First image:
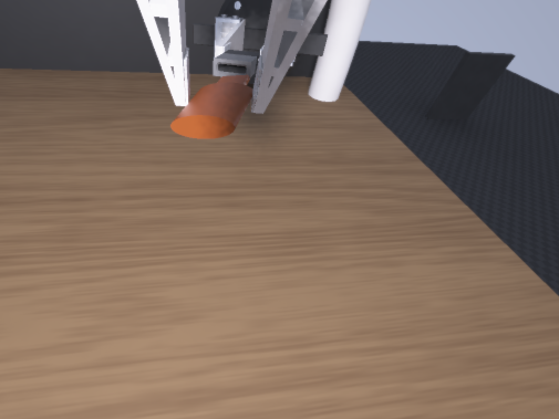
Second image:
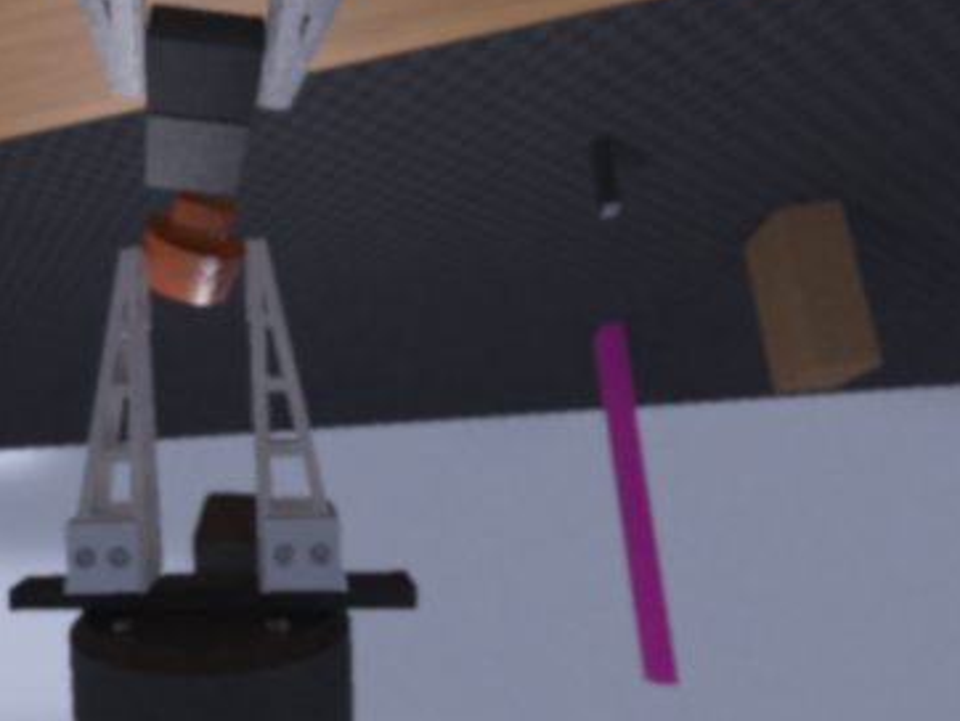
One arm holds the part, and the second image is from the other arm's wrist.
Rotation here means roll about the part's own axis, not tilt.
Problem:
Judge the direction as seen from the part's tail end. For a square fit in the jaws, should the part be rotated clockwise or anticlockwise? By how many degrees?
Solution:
14 degrees clockwise

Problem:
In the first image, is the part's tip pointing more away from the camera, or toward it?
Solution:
away

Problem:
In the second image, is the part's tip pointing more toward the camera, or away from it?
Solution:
toward
